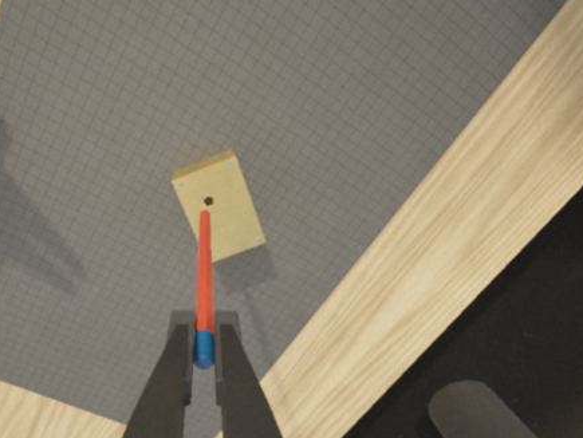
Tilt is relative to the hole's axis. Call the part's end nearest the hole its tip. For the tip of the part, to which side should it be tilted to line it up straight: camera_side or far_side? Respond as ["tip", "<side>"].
["tip", "far_side"]

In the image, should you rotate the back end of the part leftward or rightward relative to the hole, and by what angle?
Rightward, 3°

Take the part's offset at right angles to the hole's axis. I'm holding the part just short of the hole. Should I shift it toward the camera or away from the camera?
I should shift it away from the camera.

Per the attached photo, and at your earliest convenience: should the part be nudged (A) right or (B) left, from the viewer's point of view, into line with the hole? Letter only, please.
A

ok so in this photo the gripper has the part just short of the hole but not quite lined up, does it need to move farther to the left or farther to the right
farther to the right

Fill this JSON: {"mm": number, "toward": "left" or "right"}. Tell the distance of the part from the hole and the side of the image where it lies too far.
{"mm": 3.6, "toward": "left"}
